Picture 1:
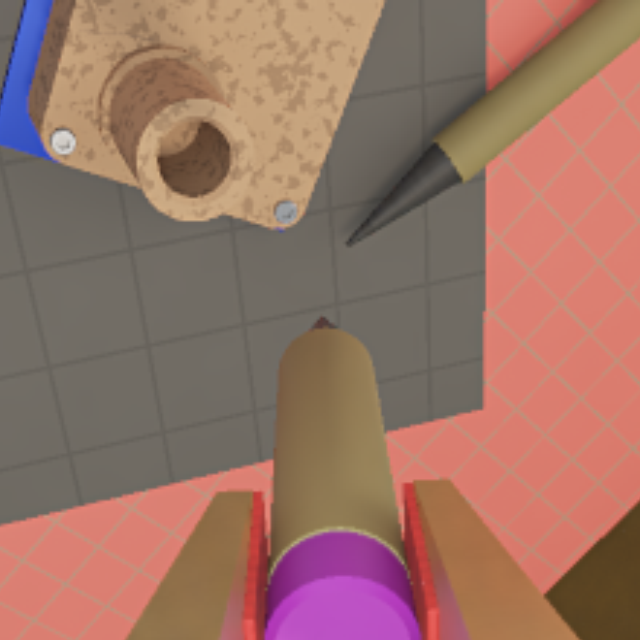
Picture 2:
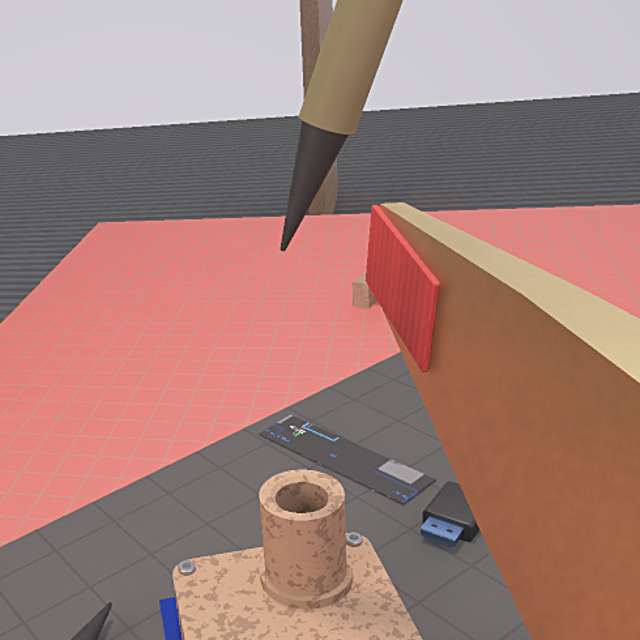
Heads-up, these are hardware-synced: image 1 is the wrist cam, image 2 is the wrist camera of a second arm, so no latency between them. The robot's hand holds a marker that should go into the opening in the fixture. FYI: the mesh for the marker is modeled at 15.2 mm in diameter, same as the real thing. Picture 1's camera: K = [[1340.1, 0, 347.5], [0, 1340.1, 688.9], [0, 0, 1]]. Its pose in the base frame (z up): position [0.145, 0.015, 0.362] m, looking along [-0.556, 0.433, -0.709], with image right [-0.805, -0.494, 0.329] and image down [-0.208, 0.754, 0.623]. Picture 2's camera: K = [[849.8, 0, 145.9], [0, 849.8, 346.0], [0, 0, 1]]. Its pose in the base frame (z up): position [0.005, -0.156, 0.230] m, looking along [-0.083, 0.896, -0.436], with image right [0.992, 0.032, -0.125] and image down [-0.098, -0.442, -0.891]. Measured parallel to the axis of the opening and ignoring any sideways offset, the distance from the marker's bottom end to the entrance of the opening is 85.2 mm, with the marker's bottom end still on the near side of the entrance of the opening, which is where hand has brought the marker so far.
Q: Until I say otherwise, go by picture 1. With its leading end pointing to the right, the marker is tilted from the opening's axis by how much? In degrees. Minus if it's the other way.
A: +17

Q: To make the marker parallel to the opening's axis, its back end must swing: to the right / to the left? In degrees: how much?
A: Right, 17°

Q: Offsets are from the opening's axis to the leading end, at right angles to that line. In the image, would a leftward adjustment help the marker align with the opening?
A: Yes

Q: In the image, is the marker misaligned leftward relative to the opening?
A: No

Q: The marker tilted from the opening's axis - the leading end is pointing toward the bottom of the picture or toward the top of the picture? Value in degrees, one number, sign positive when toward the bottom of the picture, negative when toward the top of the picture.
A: +12
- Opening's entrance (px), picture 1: (196,161)
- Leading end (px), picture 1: (322,320)
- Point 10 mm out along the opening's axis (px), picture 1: (207,177)
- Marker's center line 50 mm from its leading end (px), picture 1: (327,400)
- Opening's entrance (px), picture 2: (301,494)
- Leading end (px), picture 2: (282,250)
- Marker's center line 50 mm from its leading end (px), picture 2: (344,73)
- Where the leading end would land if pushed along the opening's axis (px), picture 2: (296,496)
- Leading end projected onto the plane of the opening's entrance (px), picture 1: (204,160)
